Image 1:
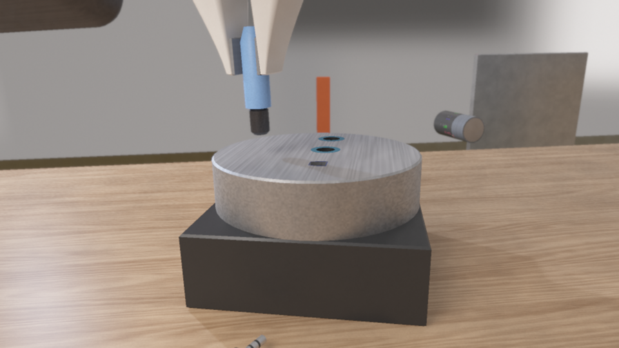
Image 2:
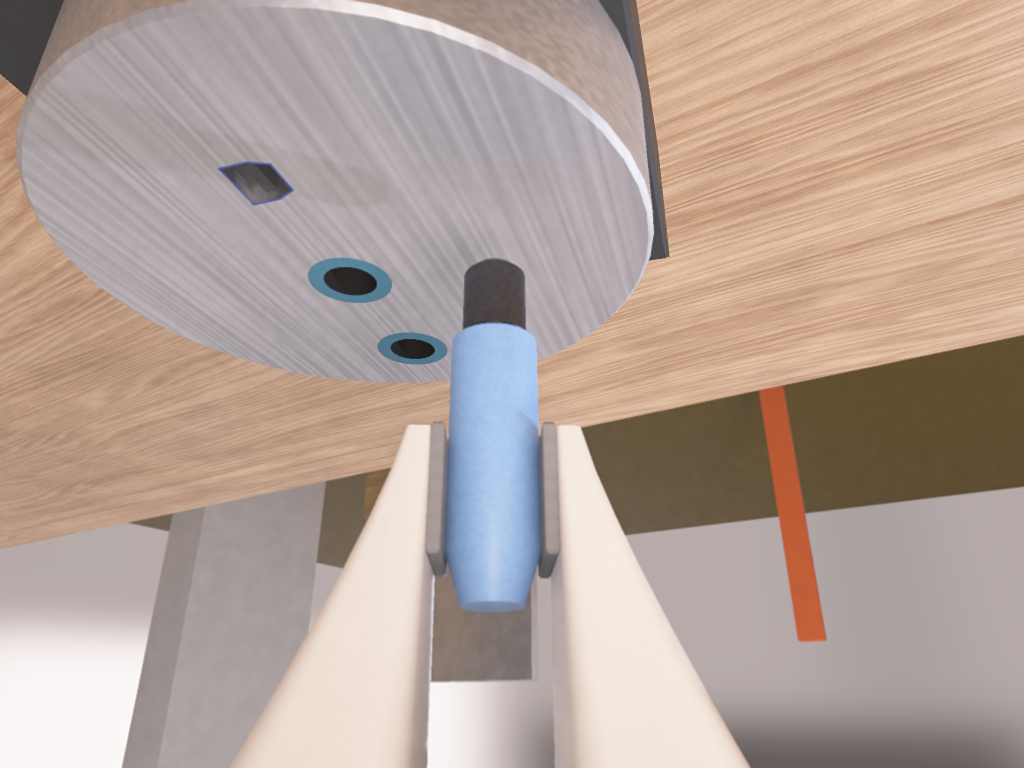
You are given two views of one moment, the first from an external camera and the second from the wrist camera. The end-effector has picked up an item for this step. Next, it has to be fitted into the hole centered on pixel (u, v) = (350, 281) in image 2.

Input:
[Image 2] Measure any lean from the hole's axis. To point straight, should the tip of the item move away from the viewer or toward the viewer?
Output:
toward
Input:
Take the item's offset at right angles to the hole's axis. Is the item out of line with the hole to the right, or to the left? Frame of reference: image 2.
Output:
right
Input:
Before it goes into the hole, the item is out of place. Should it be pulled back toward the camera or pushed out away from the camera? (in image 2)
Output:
Pushed out
